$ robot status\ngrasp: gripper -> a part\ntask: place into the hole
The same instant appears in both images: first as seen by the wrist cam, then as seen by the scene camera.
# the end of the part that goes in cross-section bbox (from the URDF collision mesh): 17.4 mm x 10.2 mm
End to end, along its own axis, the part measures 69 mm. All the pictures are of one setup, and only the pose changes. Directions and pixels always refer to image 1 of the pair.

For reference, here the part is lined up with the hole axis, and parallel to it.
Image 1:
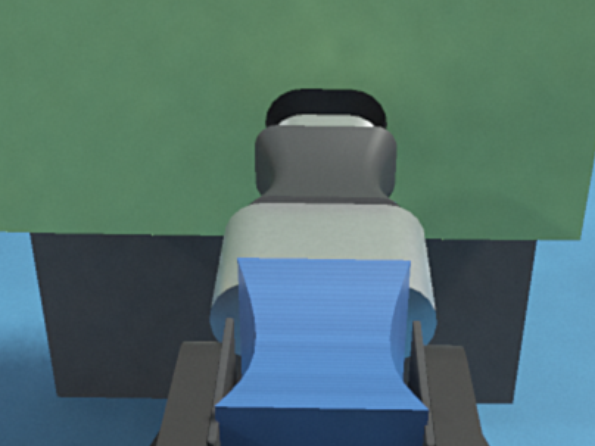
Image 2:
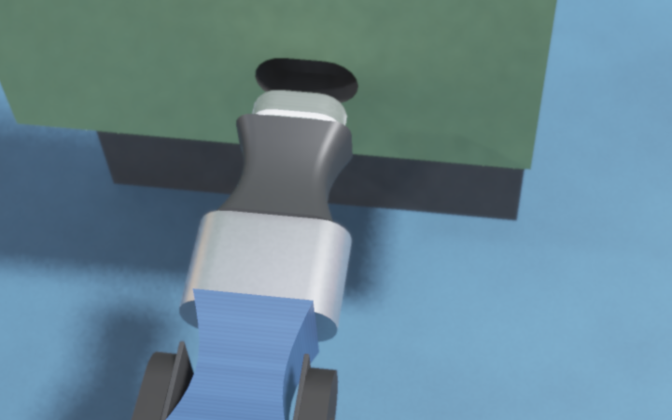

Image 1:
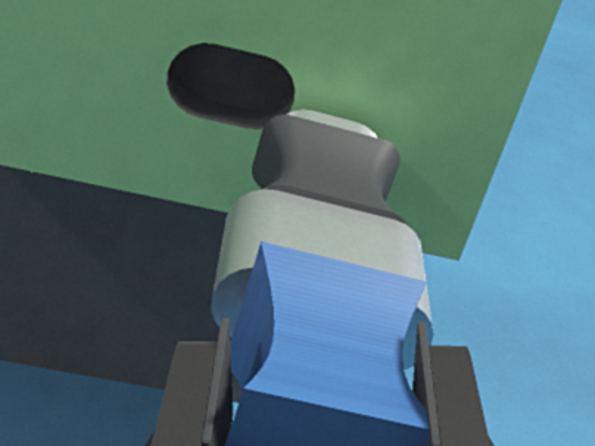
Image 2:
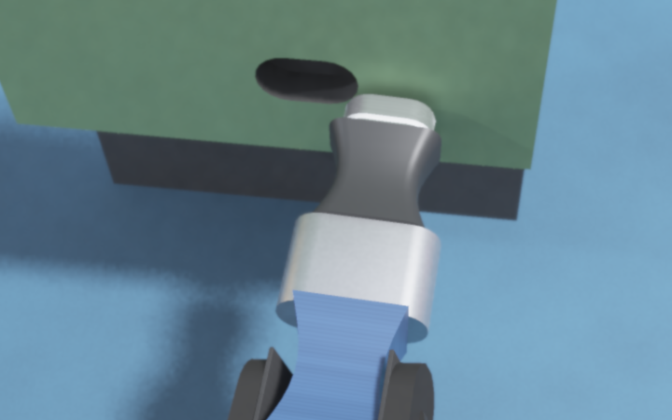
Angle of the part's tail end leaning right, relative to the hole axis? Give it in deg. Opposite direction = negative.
-2
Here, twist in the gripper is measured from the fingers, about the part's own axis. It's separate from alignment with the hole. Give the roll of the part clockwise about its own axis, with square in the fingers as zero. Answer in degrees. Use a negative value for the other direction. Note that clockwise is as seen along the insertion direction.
15
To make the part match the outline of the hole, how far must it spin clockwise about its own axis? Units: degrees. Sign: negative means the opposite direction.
-1
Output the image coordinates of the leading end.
(325, 143)
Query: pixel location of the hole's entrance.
(231, 87)
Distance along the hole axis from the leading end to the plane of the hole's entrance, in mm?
1.8 mm

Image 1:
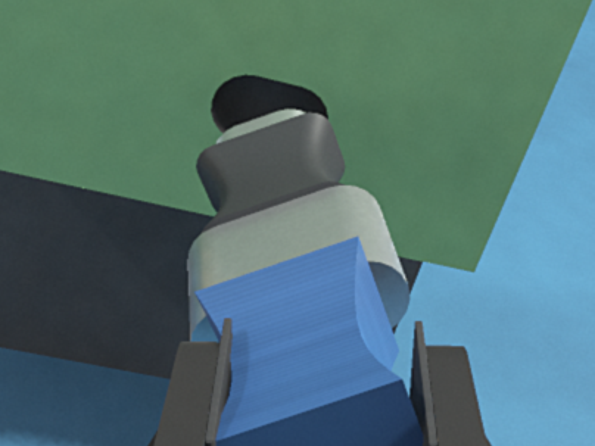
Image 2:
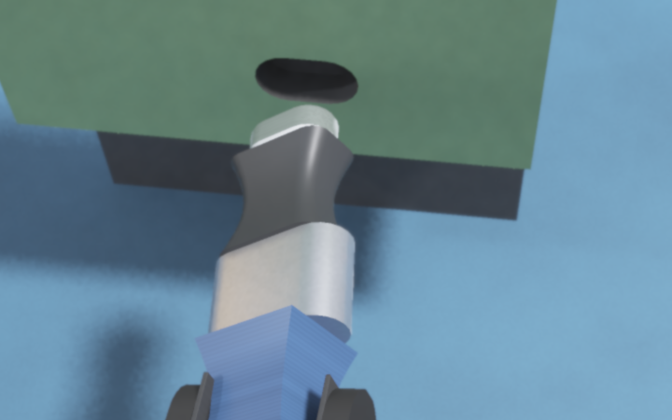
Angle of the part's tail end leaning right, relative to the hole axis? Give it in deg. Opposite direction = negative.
6
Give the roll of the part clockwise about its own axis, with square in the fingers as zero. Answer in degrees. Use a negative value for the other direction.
-18
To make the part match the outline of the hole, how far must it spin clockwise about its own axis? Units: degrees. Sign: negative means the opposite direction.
33
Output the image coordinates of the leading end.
(267, 144)
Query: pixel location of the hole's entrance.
(269, 114)
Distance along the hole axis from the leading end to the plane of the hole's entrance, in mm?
11.8 mm

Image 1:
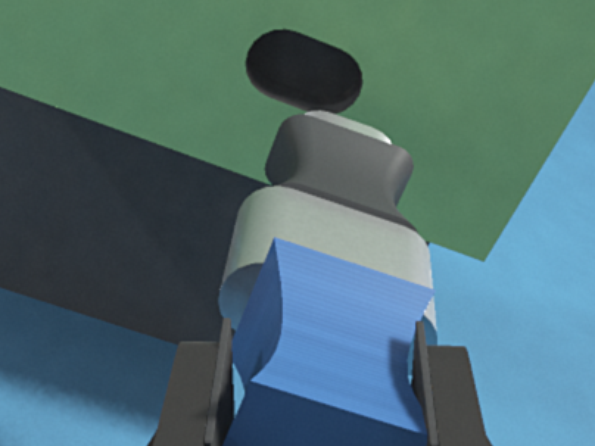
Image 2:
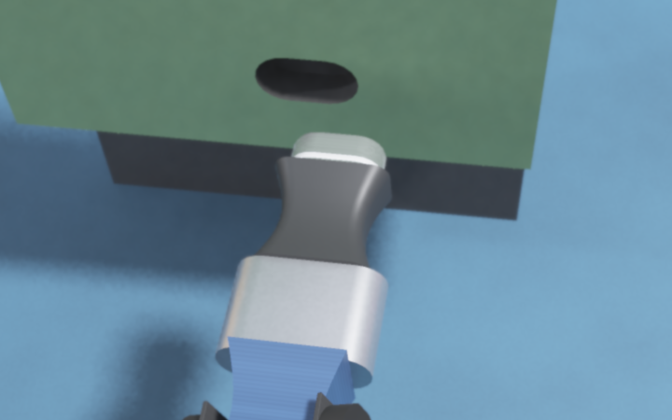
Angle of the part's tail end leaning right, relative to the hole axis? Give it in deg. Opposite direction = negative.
-2
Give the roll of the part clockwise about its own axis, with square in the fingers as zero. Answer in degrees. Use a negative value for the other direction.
19
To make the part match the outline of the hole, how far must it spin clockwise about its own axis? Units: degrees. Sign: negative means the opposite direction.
3
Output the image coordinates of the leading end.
(340, 145)
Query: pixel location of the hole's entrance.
(304, 73)
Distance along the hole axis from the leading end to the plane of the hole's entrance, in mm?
12.3 mm

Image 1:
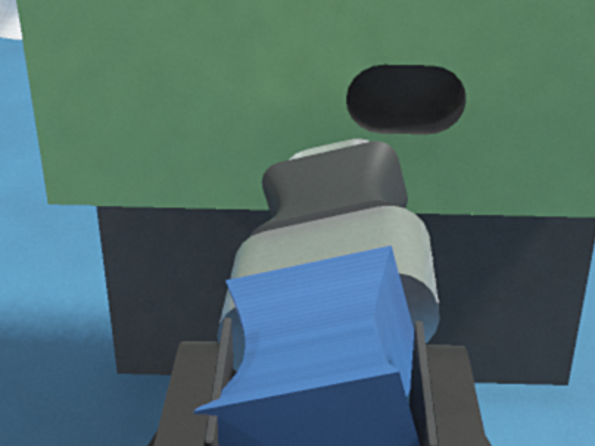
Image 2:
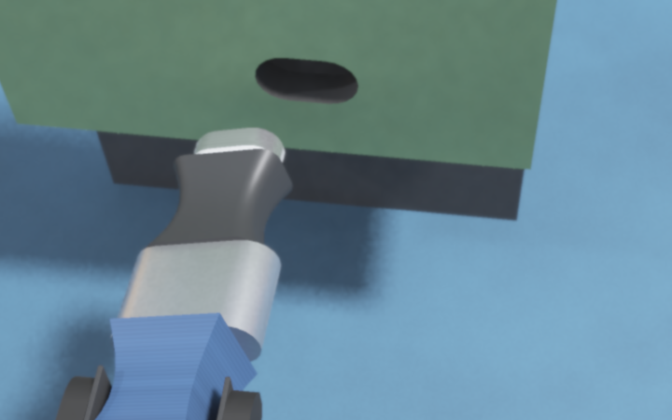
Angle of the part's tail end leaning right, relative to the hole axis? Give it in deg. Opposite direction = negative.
0
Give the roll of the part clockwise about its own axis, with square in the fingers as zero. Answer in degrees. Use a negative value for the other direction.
-15
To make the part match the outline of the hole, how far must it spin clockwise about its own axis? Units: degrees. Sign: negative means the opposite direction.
15
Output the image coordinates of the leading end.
(335, 171)
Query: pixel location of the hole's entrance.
(405, 100)
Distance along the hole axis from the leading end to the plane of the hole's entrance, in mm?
11.3 mm

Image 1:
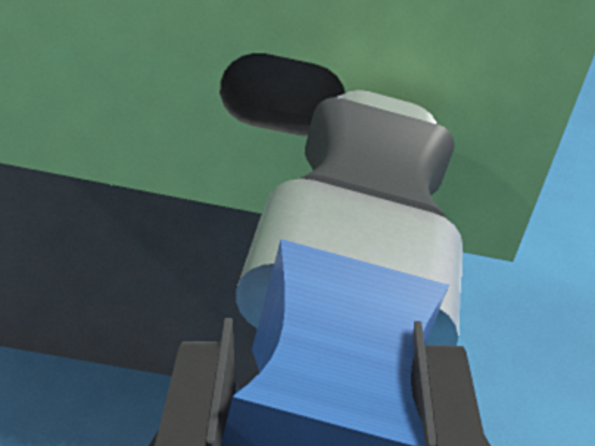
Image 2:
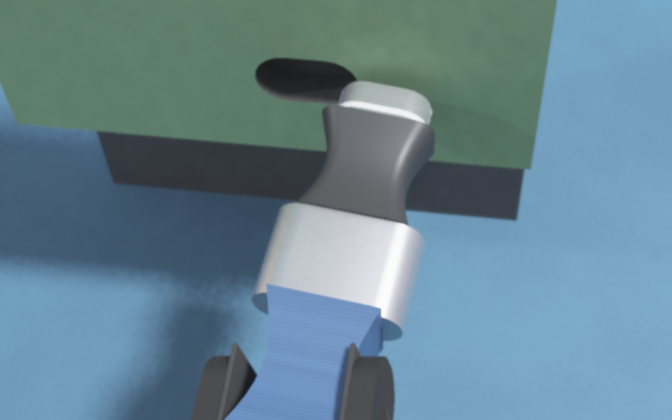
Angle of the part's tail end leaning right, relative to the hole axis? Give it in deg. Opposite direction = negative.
-8
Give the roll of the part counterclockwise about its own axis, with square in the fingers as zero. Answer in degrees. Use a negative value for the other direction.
-12
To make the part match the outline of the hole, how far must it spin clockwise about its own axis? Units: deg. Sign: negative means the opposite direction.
-1
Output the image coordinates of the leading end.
(383, 123)
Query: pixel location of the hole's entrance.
(283, 95)
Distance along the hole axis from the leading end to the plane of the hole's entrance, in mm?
2.8 mm
